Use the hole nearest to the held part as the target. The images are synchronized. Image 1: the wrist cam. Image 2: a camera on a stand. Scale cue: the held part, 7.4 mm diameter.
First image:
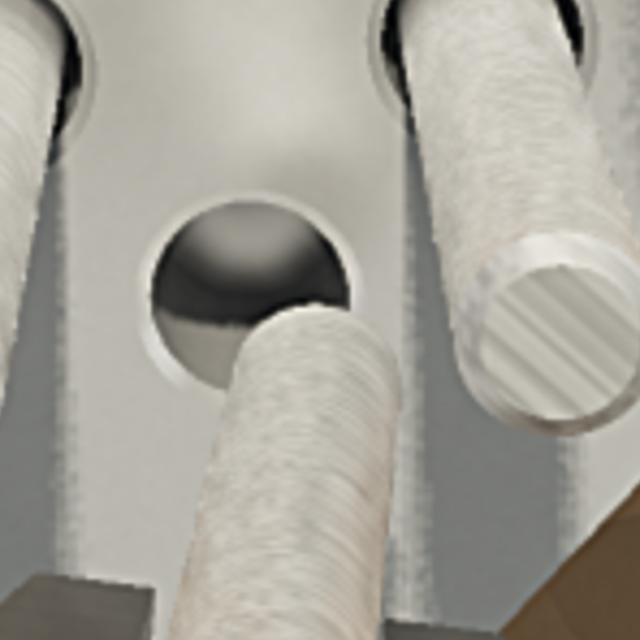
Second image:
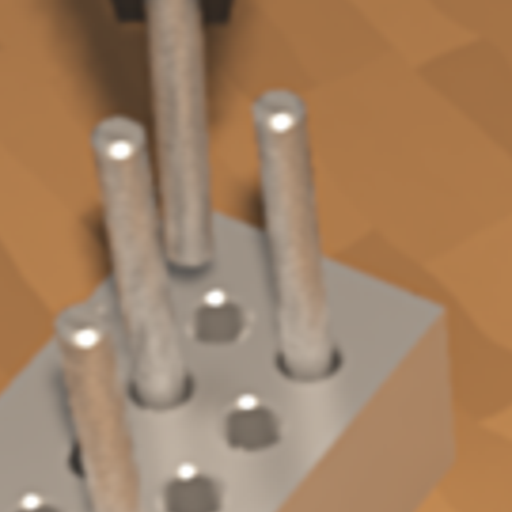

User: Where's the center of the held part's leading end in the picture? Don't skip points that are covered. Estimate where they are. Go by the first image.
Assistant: [318, 383]
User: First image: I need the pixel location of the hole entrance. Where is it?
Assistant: [250, 302]
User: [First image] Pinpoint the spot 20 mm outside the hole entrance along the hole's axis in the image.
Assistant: [251, 427]
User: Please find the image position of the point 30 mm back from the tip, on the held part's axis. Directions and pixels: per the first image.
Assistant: [280, 603]
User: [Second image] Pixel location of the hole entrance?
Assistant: [218, 319]
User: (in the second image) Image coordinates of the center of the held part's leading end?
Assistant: [189, 253]
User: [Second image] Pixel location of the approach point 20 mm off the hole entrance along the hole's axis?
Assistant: [204, 221]
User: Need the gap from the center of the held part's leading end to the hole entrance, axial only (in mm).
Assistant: 15 mm
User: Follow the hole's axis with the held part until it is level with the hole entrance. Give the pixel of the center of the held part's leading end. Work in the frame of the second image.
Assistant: [200, 323]
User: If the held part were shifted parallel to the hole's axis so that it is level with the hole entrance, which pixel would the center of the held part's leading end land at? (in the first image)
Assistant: [312, 295]
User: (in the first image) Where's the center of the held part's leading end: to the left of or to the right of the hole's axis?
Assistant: Right
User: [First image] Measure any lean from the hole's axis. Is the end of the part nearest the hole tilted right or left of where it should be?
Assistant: right
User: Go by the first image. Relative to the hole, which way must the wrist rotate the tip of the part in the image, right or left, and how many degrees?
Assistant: Left, 4 degrees
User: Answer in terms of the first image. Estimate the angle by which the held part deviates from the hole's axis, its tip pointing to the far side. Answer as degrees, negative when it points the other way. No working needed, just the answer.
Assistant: +1
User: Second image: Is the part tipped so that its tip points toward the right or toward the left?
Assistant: Its tip points toward the left.
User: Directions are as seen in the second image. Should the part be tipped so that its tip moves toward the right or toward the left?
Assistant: Its tip should move toward the right.
